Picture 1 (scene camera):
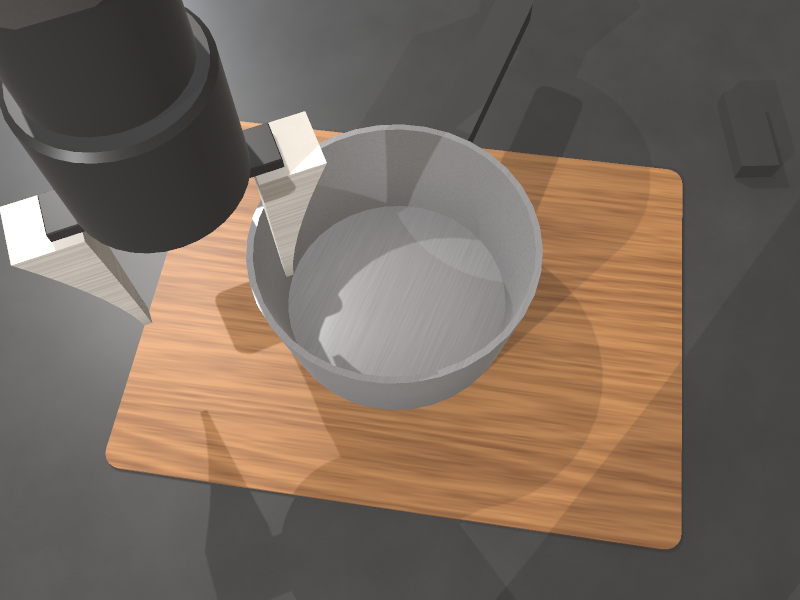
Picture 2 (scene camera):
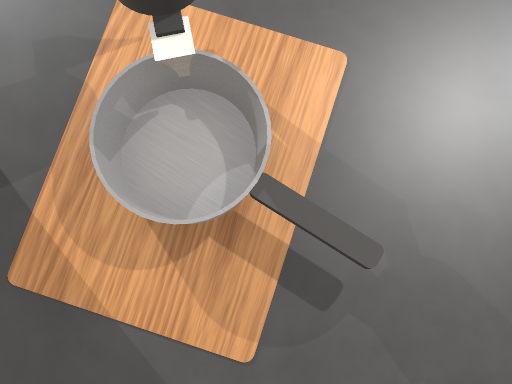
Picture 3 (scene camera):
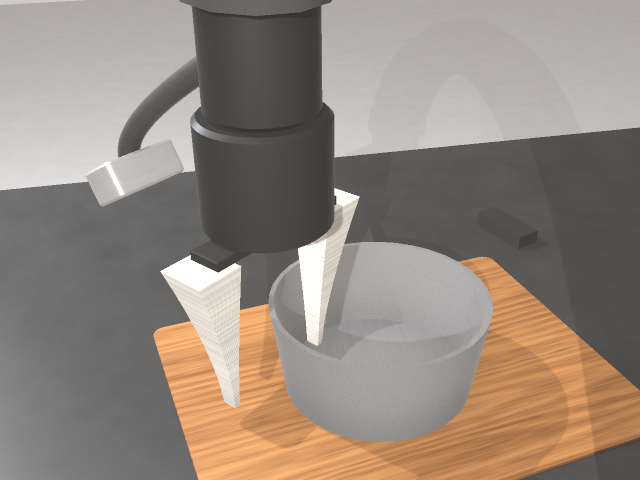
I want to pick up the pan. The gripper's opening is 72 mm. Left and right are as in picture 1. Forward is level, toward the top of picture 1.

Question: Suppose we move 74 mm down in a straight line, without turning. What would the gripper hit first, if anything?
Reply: The pan
